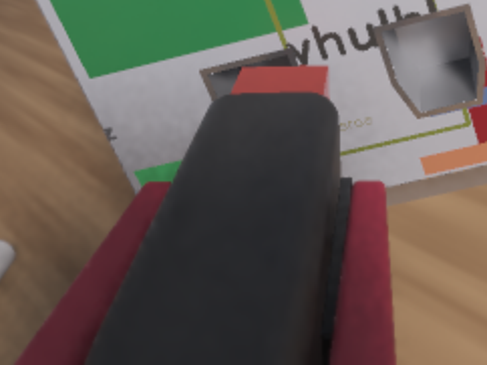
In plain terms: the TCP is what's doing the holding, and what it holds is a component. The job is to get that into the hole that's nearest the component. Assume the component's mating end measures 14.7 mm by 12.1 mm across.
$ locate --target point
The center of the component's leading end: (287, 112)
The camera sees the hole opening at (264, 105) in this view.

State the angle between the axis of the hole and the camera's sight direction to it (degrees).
39°
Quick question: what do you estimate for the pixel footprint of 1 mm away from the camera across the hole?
5.5
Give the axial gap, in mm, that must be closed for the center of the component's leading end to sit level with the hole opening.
4.2 mm
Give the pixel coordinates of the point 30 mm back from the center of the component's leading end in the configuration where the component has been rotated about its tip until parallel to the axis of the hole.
(233, 313)
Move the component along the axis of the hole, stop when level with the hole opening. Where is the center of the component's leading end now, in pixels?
(292, 94)
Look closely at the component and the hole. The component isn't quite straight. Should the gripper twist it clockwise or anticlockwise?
anticlockwise
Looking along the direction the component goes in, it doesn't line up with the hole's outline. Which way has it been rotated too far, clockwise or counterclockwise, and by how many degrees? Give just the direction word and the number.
clockwise 15
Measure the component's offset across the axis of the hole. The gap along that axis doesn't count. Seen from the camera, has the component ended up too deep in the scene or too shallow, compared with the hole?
Too shallow
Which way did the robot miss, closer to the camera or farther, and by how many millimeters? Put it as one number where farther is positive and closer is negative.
-3.3 mm
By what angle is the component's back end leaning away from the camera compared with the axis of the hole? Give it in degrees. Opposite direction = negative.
-7
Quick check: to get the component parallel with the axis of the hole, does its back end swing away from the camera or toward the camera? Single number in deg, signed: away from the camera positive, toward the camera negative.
+7
